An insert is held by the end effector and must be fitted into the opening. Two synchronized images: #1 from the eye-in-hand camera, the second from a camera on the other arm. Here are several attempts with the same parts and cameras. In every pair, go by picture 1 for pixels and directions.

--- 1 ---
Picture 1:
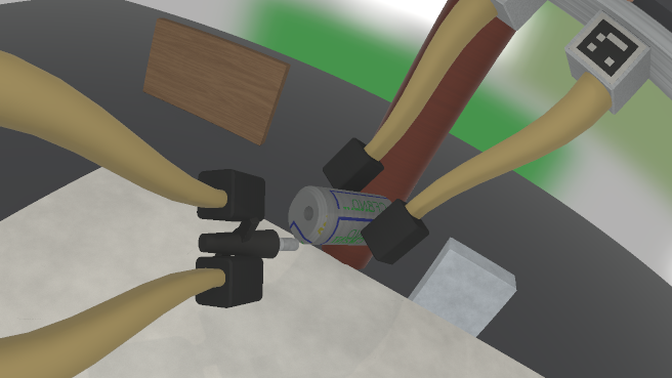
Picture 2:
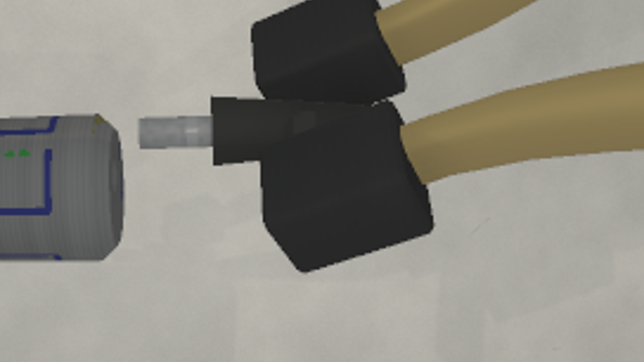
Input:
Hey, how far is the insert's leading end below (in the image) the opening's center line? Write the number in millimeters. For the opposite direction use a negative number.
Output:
8.5

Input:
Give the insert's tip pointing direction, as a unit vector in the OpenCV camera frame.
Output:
[0.84, 0.02, 0.54]

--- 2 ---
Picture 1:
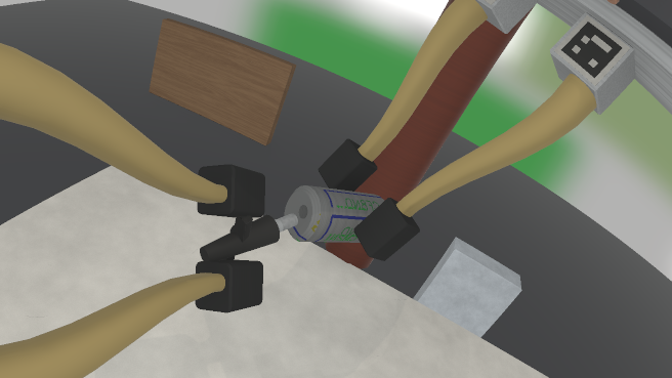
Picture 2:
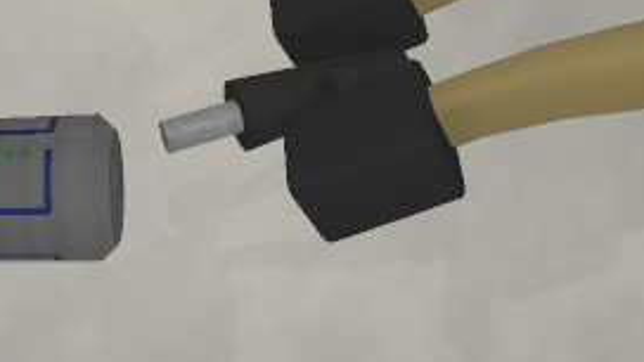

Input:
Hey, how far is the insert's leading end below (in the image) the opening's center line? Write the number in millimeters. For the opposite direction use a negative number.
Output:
2.2

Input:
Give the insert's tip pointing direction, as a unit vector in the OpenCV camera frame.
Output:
[0.81, -0.33, 0.49]

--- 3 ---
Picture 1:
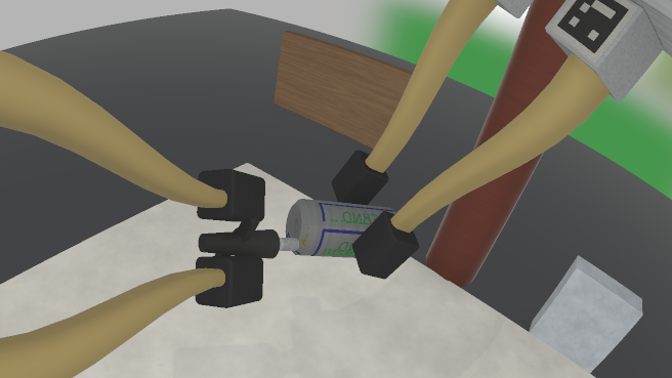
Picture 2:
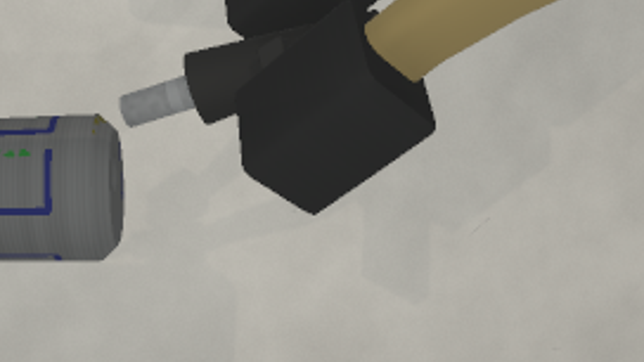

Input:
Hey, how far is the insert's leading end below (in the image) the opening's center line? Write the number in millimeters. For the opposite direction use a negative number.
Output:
5.3

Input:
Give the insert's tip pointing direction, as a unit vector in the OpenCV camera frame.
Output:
[0.84, 0.02, 0.54]

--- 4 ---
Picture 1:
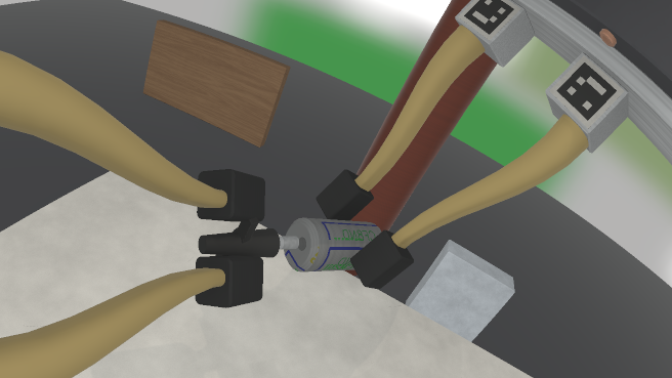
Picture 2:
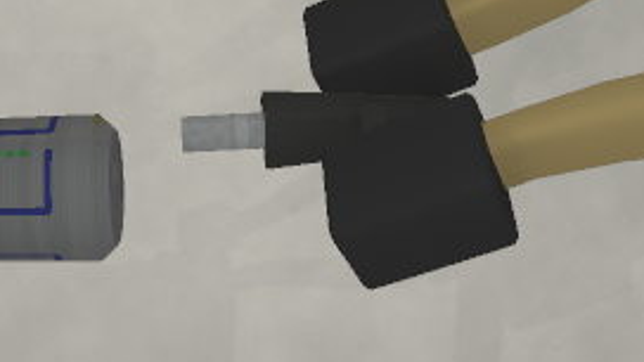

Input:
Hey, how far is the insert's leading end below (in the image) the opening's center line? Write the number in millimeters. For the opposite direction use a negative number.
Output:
-0.4

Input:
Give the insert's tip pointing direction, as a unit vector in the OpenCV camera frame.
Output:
[0.85, -0.01, 0.53]

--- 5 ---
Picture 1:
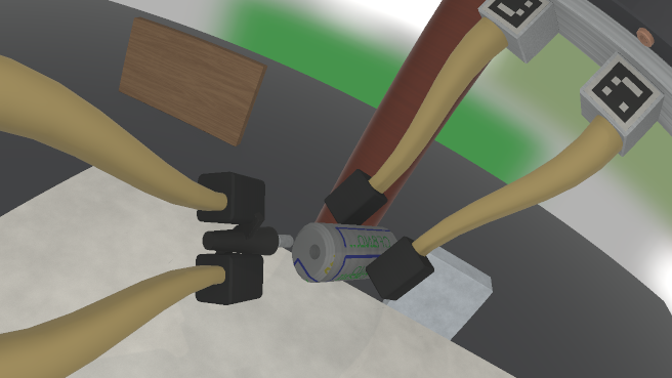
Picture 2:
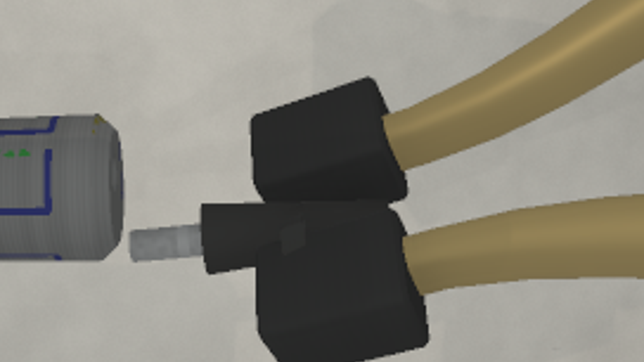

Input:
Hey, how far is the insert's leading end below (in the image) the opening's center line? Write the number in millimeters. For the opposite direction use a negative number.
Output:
-2.8

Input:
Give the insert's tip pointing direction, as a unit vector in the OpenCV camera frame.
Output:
[0.74, 0.01, 0.68]
